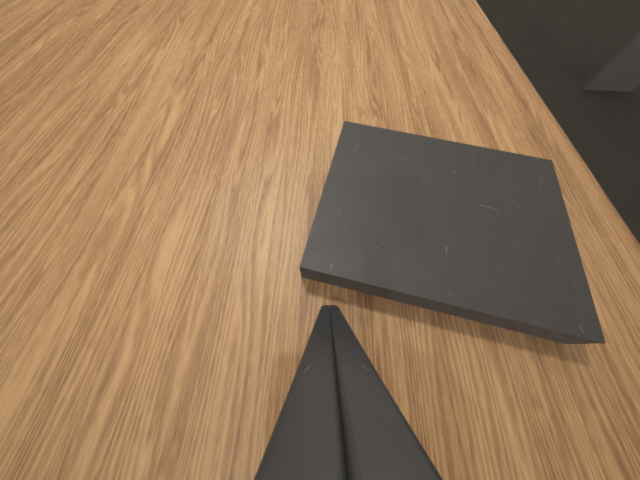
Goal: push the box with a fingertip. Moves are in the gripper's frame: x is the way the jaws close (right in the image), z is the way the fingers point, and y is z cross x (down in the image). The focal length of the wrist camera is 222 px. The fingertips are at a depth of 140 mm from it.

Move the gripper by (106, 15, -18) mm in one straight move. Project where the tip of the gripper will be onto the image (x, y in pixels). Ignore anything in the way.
(506, 348)

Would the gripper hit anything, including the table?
No
